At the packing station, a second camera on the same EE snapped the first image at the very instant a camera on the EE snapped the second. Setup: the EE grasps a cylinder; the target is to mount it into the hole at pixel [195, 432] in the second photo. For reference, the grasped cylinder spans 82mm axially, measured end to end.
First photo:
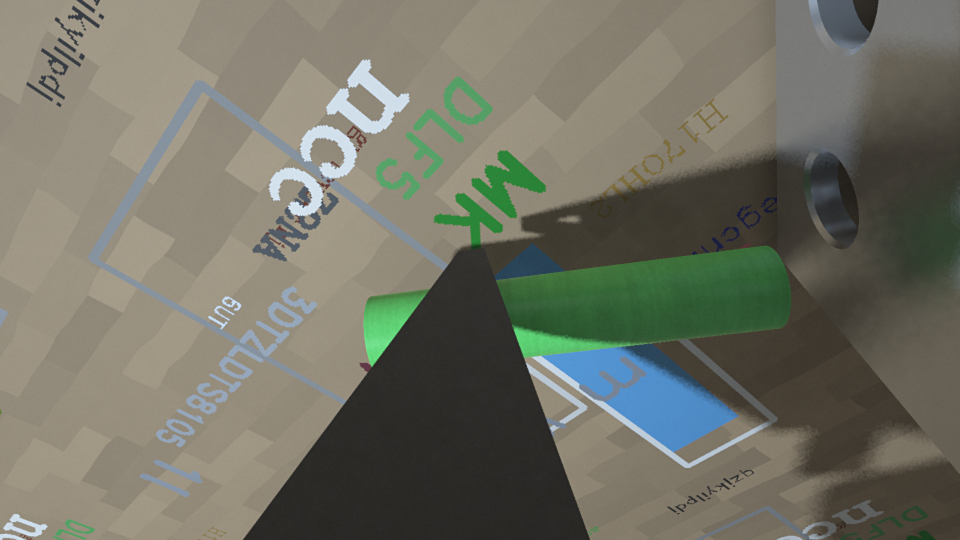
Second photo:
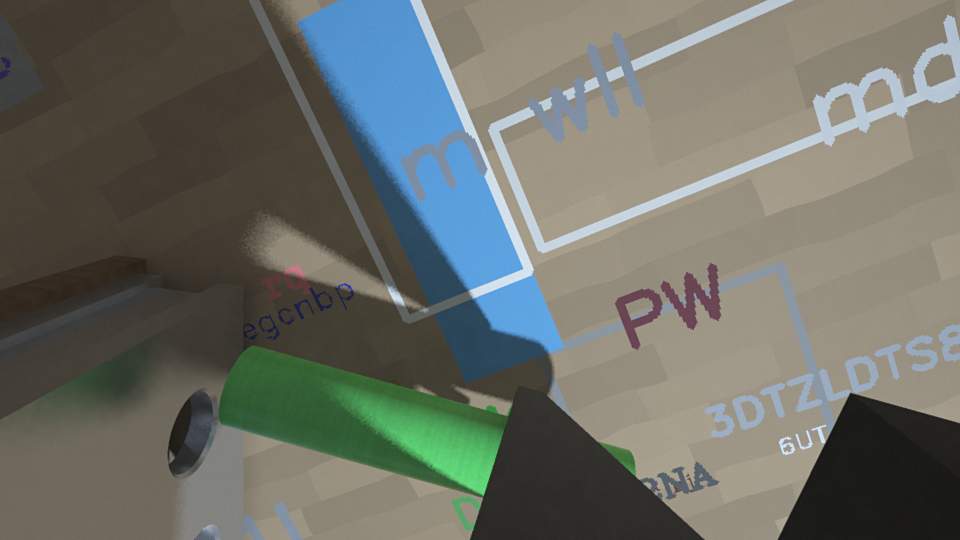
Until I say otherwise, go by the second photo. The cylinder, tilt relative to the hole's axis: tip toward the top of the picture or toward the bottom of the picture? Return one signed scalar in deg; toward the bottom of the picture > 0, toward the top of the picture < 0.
-8
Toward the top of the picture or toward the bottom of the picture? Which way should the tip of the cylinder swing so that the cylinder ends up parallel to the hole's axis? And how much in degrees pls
8° down
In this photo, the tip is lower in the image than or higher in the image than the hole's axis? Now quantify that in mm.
11 mm higher
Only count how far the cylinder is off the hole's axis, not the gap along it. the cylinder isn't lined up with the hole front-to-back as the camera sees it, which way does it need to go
back, away from the camera
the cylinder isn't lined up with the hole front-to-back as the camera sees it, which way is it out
forward, toward the camera
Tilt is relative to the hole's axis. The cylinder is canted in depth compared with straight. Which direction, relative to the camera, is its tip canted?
Toward the camera
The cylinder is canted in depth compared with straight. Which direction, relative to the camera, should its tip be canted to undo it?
Away from the camera
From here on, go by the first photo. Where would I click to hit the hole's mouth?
(828, 199)
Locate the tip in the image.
(770, 287)
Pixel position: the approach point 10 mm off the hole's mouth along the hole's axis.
(773, 213)
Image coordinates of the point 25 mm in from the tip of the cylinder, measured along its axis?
(645, 302)
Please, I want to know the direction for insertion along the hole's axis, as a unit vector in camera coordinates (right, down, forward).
[0.95, -0.25, -0.18]
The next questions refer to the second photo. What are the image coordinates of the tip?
(241, 385)
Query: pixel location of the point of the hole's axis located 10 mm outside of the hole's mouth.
(238, 438)
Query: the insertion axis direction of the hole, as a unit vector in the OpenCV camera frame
[-0.99, -0.12, 0.04]
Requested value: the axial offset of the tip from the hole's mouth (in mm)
12
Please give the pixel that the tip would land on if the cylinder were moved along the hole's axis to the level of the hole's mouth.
(184, 377)
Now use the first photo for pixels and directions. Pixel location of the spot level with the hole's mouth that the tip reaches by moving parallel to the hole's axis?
(834, 272)
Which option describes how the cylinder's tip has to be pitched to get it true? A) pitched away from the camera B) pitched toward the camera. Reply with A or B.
B
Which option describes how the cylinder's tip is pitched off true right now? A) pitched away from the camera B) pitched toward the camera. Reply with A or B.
A
